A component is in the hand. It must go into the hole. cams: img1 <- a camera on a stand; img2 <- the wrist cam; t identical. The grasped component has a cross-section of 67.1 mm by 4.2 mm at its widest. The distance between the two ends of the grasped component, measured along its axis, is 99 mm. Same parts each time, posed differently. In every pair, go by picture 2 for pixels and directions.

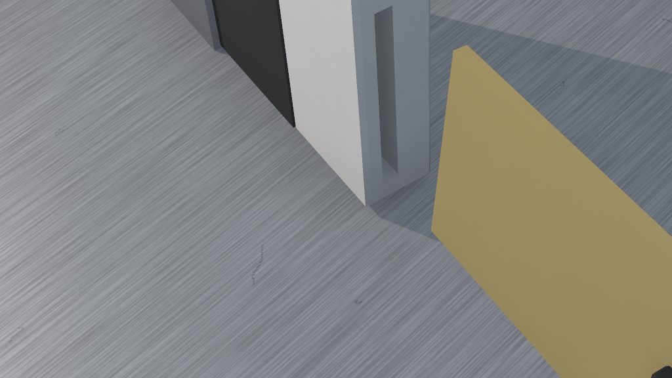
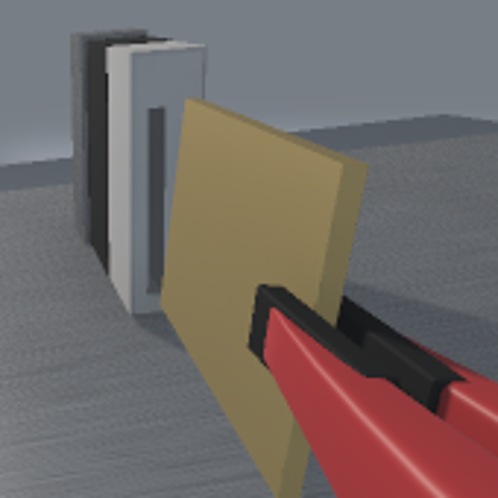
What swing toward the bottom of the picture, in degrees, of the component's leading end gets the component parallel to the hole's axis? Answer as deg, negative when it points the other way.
-0.1

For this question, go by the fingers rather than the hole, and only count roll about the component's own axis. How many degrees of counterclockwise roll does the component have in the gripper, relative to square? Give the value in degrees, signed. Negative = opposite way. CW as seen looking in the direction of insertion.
0.0

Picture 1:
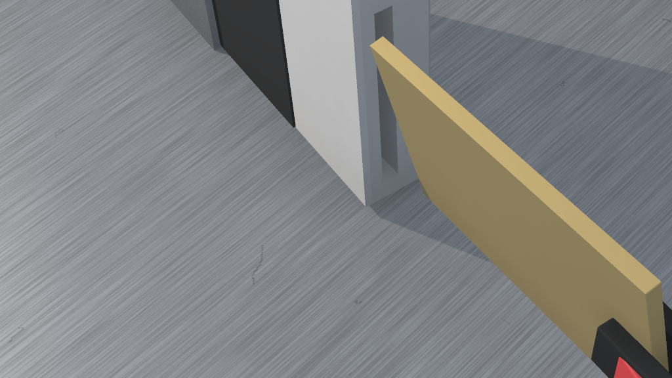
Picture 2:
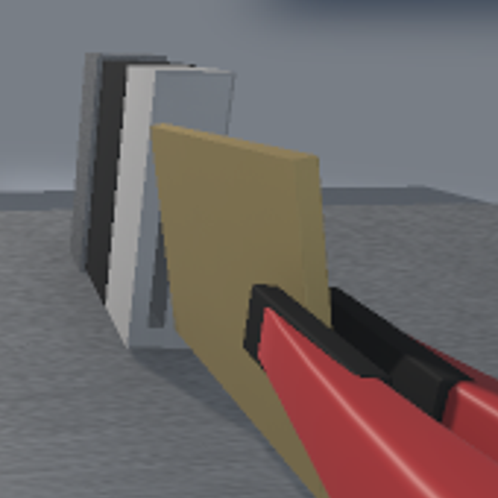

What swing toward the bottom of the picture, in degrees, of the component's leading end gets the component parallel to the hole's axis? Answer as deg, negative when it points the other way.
-3.3

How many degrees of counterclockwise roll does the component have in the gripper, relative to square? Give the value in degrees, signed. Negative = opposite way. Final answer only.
12.0

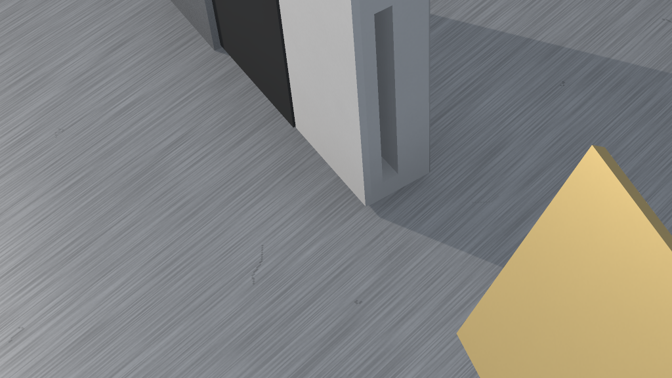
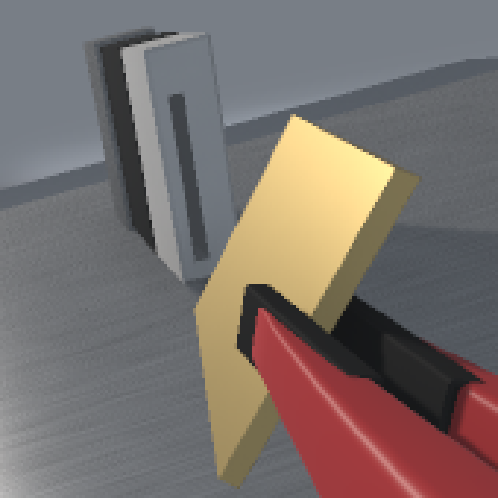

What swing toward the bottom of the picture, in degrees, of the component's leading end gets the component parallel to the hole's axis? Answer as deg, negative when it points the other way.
-0.4

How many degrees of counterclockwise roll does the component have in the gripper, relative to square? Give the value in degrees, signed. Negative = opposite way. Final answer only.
-17.2

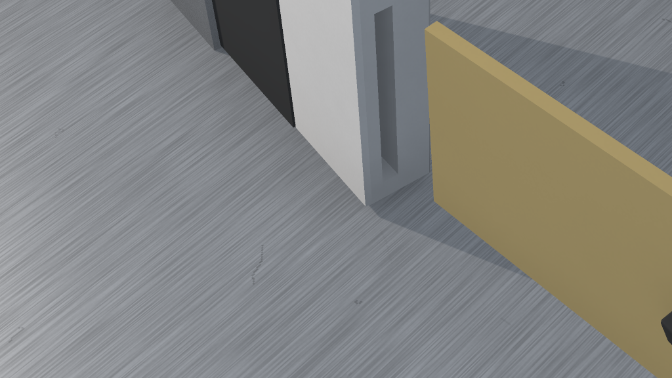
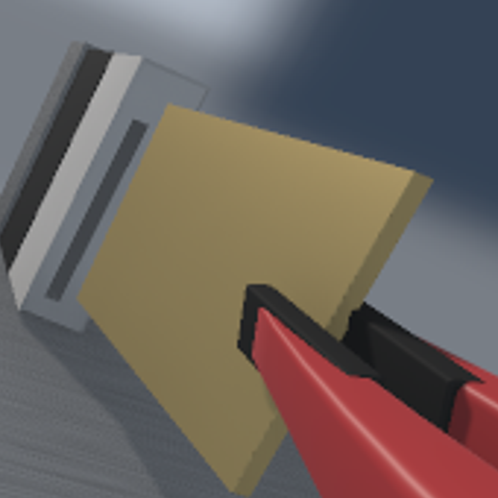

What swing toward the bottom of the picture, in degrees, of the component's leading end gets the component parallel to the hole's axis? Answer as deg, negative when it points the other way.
1.3

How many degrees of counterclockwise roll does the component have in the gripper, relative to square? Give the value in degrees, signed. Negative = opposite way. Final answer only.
-20.3
